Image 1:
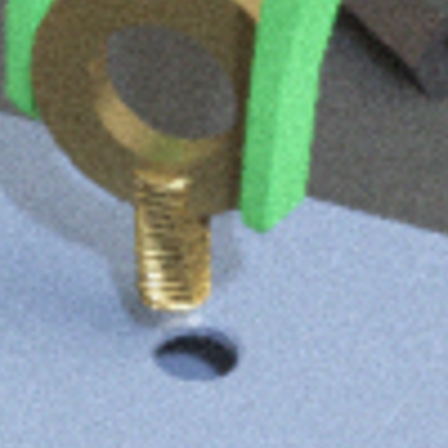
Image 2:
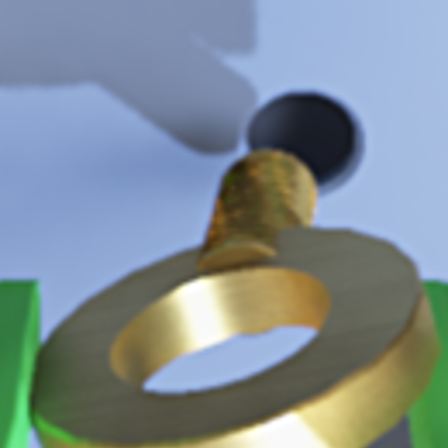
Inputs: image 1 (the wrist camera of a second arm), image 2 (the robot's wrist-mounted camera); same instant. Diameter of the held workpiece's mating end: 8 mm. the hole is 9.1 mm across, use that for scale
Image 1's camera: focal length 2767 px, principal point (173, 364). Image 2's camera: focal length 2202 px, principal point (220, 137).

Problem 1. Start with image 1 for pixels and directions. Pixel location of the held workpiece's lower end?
(173, 292)
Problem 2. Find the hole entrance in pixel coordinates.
(195, 348)
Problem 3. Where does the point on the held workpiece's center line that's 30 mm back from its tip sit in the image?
(169, 38)
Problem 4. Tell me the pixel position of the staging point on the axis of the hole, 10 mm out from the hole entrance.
(201, 276)
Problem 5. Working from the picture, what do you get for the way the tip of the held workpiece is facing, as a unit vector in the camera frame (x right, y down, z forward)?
[0.01, 0.81, 0.58]
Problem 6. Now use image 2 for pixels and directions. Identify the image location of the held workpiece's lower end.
(268, 193)
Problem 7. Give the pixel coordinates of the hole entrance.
(301, 144)
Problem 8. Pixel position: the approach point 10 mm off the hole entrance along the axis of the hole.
(305, 206)
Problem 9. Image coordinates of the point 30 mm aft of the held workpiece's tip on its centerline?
(220, 396)
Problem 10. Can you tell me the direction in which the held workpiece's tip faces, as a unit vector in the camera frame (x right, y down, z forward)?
[0.12, -0.42, 0.90]
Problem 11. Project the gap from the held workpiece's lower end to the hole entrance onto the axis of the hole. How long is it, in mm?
6.7 mm
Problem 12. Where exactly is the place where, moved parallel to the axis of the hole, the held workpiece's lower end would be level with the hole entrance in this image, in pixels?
(266, 152)
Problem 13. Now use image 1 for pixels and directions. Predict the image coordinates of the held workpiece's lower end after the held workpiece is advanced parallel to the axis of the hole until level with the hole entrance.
(170, 340)
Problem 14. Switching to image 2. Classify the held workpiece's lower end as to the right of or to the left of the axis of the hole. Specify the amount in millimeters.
Left, 2.9 mm
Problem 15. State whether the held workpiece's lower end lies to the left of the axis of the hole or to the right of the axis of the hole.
Left
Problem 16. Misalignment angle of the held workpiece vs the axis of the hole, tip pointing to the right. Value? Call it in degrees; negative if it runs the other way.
7
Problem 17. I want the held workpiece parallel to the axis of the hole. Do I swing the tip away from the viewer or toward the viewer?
Toward
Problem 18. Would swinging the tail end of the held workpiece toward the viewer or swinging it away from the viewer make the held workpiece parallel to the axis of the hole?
Away
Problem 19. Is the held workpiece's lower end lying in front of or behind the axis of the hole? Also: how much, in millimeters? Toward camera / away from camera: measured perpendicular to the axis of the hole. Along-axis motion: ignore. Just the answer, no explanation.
Behind, 0.6 mm
